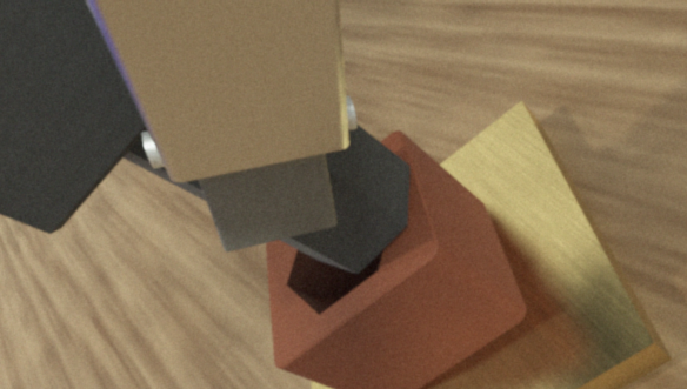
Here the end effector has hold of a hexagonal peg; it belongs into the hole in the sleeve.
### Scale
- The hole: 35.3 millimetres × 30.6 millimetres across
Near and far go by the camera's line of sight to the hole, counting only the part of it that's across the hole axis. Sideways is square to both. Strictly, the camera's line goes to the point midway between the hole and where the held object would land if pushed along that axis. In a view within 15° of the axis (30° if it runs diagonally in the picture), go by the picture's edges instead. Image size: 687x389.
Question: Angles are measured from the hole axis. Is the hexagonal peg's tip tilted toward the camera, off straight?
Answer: No.
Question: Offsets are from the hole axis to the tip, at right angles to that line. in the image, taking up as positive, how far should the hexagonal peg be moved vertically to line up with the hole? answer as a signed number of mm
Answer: -8.5 mm
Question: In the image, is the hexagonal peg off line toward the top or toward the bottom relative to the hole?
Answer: Toward the top
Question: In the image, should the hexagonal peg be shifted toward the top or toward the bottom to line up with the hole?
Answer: Toward the bottom
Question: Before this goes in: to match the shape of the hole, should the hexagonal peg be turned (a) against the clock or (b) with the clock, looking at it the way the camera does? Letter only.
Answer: b
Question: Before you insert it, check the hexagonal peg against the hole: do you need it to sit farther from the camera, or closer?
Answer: Farther
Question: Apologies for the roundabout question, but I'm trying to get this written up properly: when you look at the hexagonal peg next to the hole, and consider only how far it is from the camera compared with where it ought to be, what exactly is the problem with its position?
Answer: It's too close to the camera
